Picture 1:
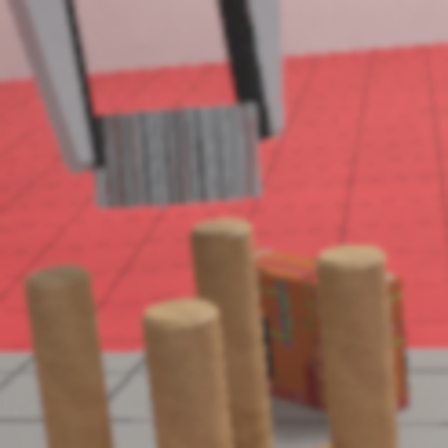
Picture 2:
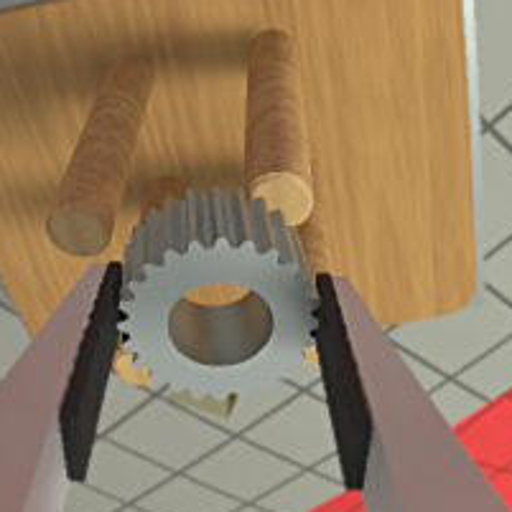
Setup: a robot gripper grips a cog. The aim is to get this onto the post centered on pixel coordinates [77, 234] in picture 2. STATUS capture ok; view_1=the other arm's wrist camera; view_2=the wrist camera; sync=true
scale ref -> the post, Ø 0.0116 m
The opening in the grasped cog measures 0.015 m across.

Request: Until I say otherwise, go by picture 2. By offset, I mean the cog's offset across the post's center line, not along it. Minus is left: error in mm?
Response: 23 mm
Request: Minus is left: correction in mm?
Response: -23 mm
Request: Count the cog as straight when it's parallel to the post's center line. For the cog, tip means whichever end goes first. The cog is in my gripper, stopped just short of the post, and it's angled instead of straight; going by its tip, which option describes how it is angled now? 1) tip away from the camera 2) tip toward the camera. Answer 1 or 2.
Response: 1
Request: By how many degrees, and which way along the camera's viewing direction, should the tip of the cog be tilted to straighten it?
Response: 10° toward the camera
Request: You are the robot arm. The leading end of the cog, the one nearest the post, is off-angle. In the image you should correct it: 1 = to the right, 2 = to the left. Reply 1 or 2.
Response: 1
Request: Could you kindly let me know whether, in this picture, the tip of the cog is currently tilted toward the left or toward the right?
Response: The tip is tilted toward the left.
